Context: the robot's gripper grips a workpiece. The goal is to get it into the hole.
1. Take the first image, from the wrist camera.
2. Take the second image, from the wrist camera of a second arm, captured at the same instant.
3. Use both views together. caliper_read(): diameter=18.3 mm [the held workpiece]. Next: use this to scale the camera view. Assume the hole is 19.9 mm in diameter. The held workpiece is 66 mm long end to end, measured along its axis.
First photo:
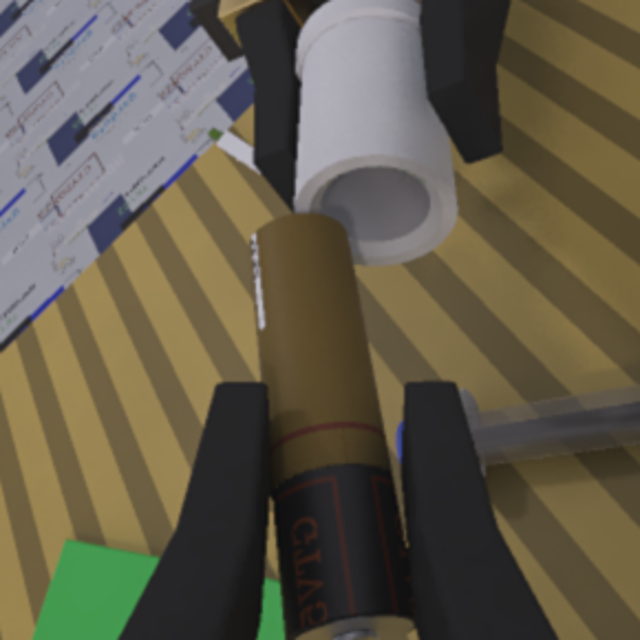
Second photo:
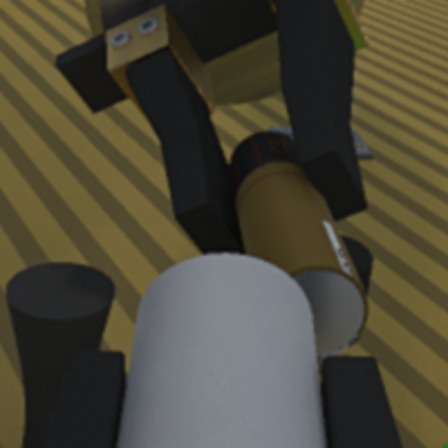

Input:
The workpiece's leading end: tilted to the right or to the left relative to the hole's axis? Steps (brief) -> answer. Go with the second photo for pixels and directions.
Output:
Leading end at (315, 314)
50 mm back along its center line: (275, 192)
If it were straight, that would be at (298, 161)
The difference has a component of 23.5 px to the left
At about 4.6 px/mm, that's 23.5 / 4.6 = 5.1 mm
Its rear end leans asin(5.1 / 50) = 6° that way, so its leading end points to the right
=> right

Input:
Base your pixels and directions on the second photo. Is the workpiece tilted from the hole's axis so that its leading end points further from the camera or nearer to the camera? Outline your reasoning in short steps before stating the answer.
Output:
Leading end at (315, 314)
50 mm back along its center line: (275, 192)
If it were straight, that would be at (298, 161)
The difference has a component of 28.1 px further from the camera
At about 3.9 px/mm, that's 28.1 / 3.9 = 7.2 mm
Its rear end leans asin(7.2 / 50) = 8° that way, so its leading end points nearer to the camera
=> nearer
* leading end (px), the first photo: (298, 242)
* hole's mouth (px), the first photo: (375, 213)
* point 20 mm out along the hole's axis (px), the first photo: (378, 304)
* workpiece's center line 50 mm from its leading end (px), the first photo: (337, 521)
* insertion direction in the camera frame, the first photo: [0.01, -0.69, 0.73]
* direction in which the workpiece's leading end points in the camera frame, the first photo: [-0.14, -0.74, 0.65]
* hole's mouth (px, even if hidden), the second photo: (224, 324)
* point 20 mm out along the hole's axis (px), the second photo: (226, 251)
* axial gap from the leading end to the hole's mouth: 1.6 mm
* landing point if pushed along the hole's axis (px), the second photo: (316, 321)
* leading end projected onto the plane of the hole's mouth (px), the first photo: (298, 235)

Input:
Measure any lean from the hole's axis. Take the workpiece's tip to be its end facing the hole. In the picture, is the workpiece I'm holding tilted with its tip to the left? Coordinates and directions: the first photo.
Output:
Yes

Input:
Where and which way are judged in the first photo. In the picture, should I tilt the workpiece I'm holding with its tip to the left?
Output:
No
